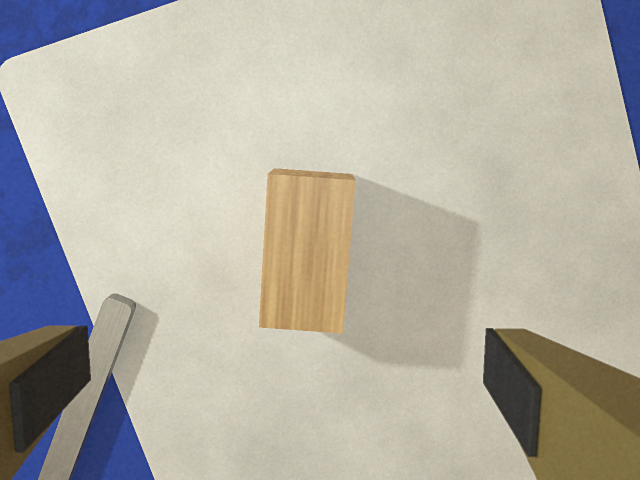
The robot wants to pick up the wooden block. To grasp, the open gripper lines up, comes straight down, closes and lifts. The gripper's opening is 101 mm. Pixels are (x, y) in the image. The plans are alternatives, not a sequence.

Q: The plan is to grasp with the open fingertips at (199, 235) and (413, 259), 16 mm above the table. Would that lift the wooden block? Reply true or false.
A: true

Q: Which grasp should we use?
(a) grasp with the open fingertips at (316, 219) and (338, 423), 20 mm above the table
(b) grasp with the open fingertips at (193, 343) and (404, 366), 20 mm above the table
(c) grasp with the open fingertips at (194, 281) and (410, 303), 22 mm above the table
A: (c)

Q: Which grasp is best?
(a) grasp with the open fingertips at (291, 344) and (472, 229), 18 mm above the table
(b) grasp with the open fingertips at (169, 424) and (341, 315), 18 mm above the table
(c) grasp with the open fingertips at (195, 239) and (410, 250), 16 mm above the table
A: (c)

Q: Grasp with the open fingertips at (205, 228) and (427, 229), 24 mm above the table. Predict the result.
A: It's held firmly, and lifts cleanly.

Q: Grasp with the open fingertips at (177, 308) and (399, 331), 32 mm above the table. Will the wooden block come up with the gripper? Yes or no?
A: Yes

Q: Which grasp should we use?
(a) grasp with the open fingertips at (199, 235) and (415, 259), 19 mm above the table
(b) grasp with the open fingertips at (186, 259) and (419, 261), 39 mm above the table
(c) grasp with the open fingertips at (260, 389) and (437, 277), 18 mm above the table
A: (a)
